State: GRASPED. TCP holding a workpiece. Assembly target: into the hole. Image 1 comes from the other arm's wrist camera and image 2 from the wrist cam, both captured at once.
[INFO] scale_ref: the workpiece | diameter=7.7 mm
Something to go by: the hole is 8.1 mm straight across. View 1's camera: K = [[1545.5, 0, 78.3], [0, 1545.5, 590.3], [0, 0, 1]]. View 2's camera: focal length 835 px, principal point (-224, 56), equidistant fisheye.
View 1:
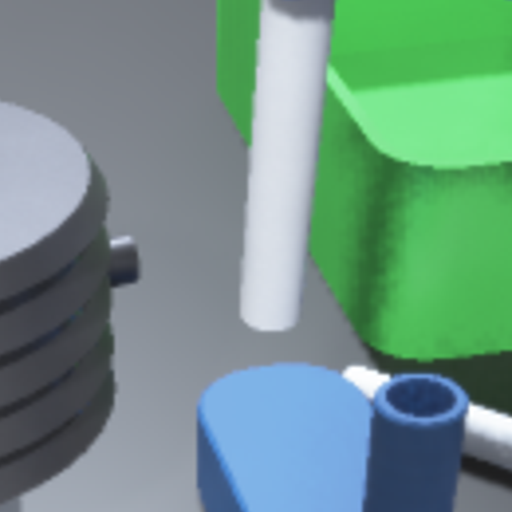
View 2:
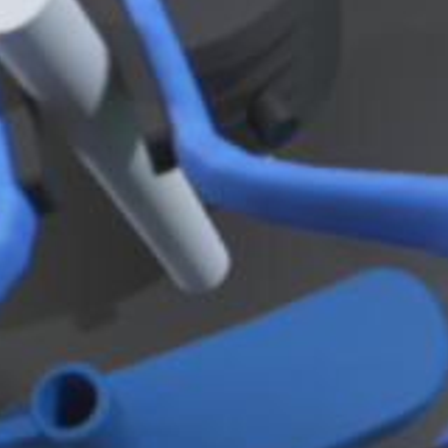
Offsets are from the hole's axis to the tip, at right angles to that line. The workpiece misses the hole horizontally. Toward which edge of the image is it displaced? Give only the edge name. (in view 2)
right
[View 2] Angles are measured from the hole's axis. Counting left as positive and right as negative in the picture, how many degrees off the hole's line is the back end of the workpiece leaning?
8°
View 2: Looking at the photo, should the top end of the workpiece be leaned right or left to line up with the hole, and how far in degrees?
Right, 8°
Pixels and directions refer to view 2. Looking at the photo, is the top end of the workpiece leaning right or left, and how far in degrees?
Left, 8°
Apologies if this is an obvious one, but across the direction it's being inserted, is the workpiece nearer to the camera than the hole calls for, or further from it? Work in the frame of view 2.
further
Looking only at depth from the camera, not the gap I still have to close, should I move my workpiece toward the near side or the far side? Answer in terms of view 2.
Toward the near side.
